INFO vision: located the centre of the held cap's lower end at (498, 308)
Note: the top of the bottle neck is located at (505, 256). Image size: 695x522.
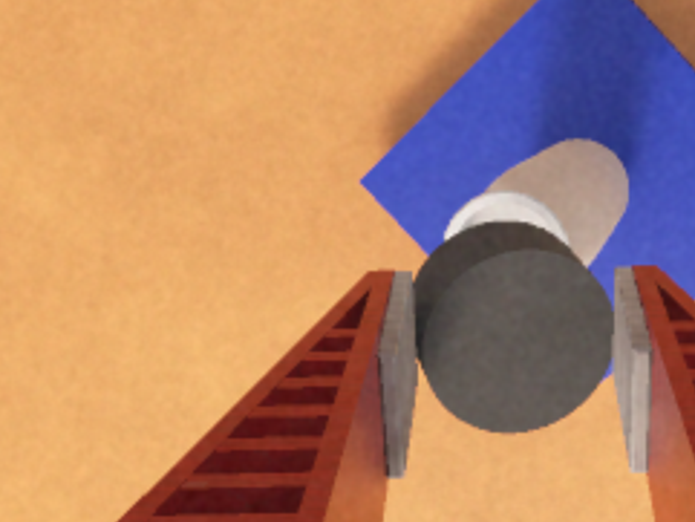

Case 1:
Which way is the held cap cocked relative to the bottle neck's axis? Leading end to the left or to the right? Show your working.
Leading end at (498, 308)
10 mm back along its center line: (515, 336)
If it were straight, that would be at (485, 323)
The difference has a component of 28.9 px to the right
At about 7.18 px/mm, that's 28.9 / 7.18 = 4.0 mm
Its rear end leans asin(4.0 / 10) = 24° that way, so its leading end points to the left
=> Left

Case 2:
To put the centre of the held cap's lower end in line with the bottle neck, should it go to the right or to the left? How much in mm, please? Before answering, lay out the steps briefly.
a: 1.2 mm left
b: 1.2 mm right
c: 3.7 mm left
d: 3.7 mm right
Leading end at (498, 308), bottle neck at (505, 256)
Gap along the axis ≈ 27.0 mm
Pushed straight on, it lands at (527, 276)
Its miss has a component of 22.1 px to the right
Scale that way ≈ 5.96 px/mm
Offset = 22.1 / 5.96 = 3.7 mm
=> c

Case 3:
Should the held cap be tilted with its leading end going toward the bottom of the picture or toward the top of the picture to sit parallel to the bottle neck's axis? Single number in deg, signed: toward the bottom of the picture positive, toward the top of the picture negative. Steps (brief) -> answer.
Leading end at (498, 308)
10 mm back along its center line: (515, 336)
If it were straight, that would be at (485, 323)
The difference has a component of 13.1 px toward the bottom of the picture
At about 7.12 px/mm, that's 13.1 / 7.12 = 1.8 mm
Its rear end leans asin(1.8 / 10) = 10° that way, so its leading end points toward the top of the picture
=> 10

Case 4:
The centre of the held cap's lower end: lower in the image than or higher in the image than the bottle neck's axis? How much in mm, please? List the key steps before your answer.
Leading end at (498, 308), bottle neck at (505, 256)
Gap along the axis ≈ 27.0 mm
Pushed straight on, it lands at (527, 276)
Its miss has a component of 19.4 px toward the bottom of the picture
Scale that way ≈ 5.97 px/mm
Offset = 19.4 / 5.97 = 3.2 mm
=> 3.2 mm lower
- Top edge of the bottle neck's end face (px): (505, 193)
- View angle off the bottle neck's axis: 14 deg
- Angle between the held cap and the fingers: 14 deg
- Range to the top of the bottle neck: 20.5 cm
